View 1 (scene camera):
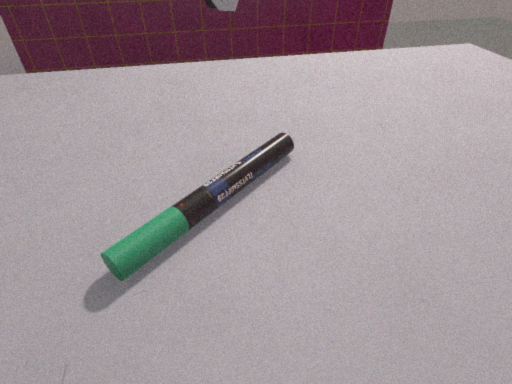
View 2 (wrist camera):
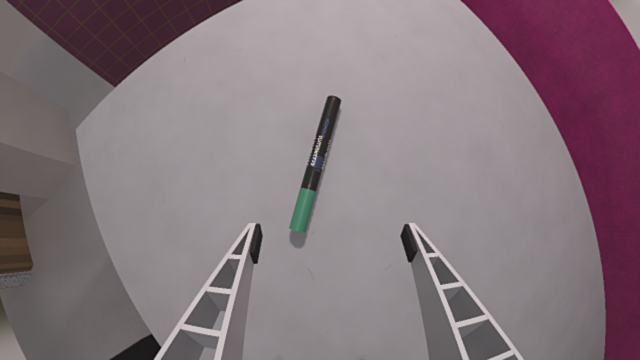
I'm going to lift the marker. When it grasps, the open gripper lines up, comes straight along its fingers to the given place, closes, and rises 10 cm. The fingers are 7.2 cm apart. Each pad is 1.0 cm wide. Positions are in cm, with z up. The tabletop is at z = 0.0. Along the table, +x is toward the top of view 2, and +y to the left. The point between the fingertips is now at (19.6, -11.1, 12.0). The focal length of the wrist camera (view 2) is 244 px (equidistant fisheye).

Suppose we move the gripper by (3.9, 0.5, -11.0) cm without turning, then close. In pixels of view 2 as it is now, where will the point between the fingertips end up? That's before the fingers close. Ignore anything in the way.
(318, 183)

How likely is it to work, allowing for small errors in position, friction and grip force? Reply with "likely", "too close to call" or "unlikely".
likely
